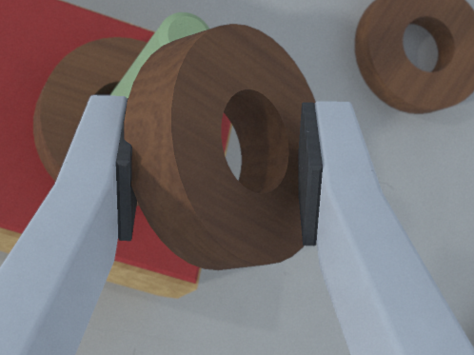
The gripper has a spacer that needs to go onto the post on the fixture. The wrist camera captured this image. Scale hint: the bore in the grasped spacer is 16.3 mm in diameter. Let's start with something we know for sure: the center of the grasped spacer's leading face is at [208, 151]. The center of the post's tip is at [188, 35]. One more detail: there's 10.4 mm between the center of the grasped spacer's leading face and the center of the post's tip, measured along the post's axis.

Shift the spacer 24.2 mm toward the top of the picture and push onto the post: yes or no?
No. Swing the spacer's back end 29 deg left, pivoting on its leading end. Then make that move, and guide it straight on.
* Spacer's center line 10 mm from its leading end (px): [255, 141]
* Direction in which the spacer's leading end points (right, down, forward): [-0.74, 0.24, 0.63]
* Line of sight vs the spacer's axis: 49 deg
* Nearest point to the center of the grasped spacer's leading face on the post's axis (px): [205, 13]
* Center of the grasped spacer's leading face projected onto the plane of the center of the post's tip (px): [189, 167]
